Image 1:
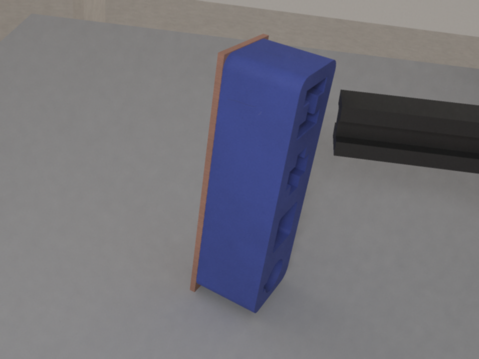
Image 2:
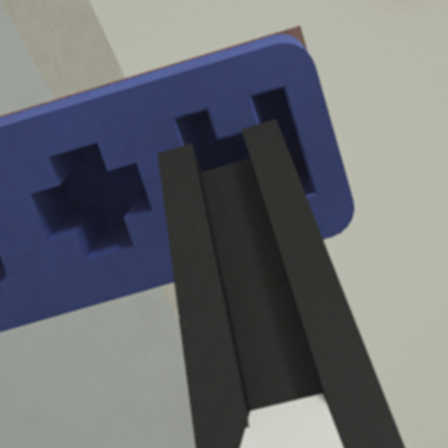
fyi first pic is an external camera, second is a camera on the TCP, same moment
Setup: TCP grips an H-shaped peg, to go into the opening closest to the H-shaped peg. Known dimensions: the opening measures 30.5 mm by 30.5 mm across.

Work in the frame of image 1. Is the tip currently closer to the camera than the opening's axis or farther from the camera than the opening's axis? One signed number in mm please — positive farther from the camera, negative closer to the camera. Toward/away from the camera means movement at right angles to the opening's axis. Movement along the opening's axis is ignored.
5

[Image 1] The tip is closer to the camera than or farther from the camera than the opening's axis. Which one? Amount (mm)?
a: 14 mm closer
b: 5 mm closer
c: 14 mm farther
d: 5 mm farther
d

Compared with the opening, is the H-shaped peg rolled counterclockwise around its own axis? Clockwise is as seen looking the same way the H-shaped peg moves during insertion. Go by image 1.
No

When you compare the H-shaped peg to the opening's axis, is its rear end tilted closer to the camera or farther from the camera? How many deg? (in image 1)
Farther, 18.0 degrees

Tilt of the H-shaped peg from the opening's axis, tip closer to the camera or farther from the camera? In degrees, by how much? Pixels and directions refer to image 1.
Closer, 18.0 degrees

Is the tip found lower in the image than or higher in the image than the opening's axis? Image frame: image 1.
Lower

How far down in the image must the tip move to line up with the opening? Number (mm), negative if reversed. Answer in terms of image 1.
-3

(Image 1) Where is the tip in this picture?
[337, 121]

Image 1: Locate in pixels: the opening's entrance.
[312, 108]

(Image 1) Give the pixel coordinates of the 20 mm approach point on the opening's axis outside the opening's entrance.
[343, 119]

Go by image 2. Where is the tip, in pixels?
[231, 185]

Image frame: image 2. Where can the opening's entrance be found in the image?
[245, 156]

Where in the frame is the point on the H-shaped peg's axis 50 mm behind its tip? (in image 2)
[265, 313]

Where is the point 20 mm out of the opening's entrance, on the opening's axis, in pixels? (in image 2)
[243, 172]

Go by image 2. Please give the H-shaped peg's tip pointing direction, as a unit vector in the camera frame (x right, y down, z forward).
[-0.18, -0.53, 0.83]

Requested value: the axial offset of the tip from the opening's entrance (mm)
16 mm

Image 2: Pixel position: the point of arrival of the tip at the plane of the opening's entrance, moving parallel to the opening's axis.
[233, 172]

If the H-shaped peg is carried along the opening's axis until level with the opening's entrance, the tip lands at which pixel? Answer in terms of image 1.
[312, 113]

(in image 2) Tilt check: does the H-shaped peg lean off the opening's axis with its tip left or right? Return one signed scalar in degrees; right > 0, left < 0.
-9.8

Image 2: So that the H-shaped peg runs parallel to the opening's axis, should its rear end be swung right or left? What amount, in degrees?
Left, 9.8 degrees
